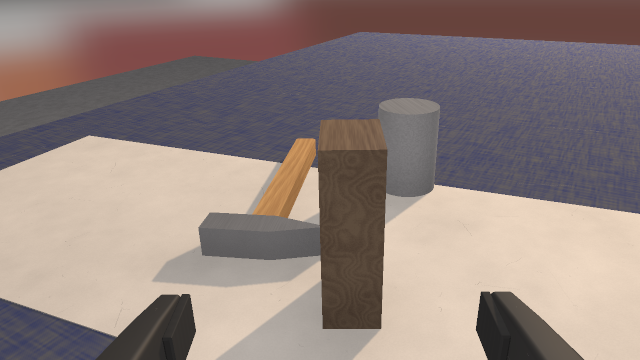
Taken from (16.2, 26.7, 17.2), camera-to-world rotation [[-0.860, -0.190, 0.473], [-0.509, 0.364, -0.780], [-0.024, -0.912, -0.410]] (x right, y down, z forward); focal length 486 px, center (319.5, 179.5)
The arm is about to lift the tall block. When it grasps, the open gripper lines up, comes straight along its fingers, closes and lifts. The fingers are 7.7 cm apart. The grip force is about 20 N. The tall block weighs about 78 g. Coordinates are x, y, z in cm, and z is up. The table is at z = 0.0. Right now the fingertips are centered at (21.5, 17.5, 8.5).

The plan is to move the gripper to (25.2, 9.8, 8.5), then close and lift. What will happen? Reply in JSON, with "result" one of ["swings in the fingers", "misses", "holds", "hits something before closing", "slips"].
{"result": "misses"}

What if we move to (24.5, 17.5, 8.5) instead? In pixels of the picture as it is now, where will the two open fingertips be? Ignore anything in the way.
(120, 281) and (374, 278)

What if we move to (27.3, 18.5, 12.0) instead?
(3, 168) and (271, 164)

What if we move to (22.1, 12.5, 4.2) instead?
(286, 322) and (482, 320)

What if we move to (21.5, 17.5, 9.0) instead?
(191, 298) and (479, 296)

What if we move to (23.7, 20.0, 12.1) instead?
(23, 214) and (365, 210)
